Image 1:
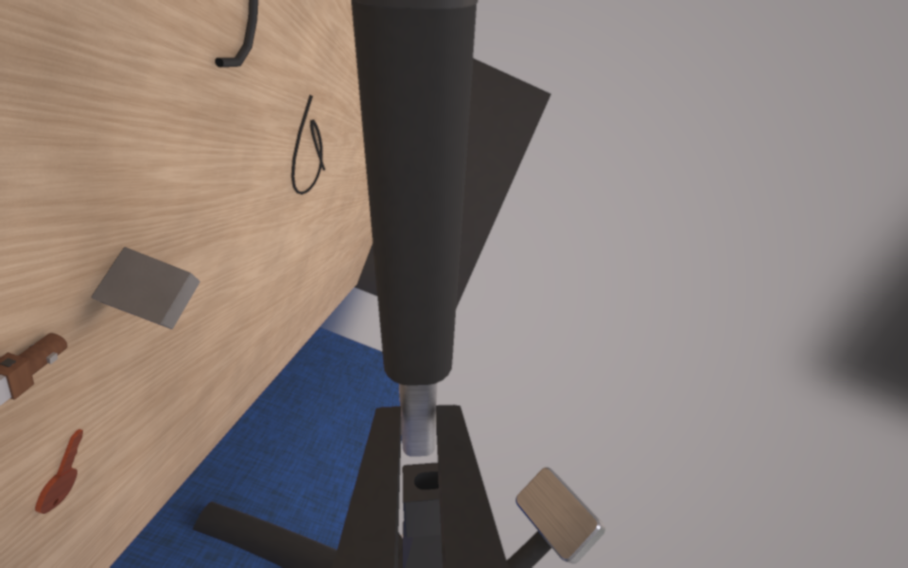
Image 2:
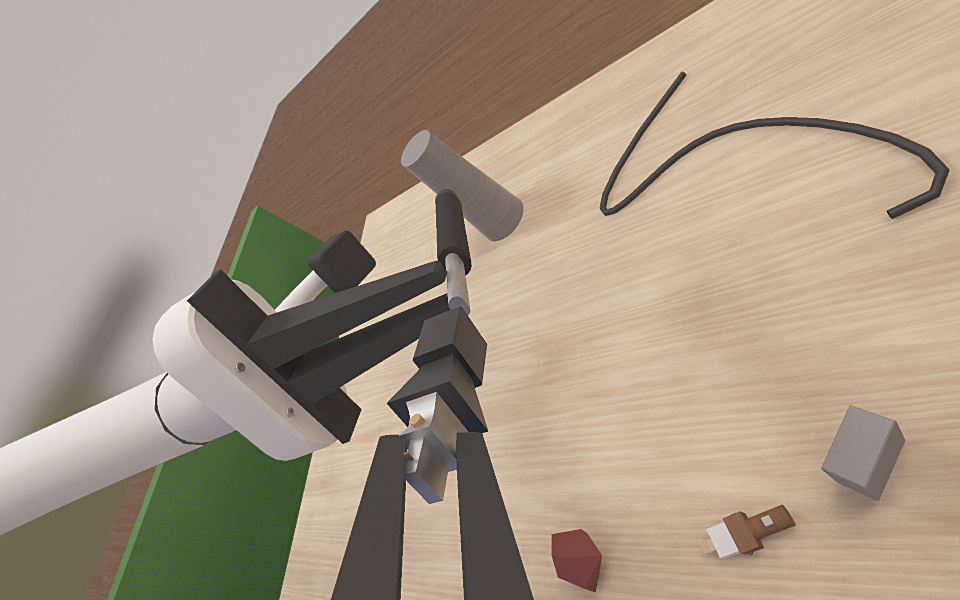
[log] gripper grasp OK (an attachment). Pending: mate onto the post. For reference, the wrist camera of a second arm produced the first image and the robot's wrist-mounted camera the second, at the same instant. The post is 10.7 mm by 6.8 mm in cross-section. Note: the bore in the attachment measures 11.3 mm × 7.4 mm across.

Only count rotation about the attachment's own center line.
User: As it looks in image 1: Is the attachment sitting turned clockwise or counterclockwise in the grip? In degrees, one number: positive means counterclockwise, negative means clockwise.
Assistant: -32.3
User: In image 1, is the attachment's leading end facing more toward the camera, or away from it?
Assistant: toward
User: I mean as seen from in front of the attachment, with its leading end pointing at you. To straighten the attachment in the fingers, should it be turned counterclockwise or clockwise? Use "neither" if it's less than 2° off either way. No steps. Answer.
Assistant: counterclockwise
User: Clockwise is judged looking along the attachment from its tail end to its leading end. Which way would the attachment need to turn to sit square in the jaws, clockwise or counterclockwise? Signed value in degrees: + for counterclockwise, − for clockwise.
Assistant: -32.3
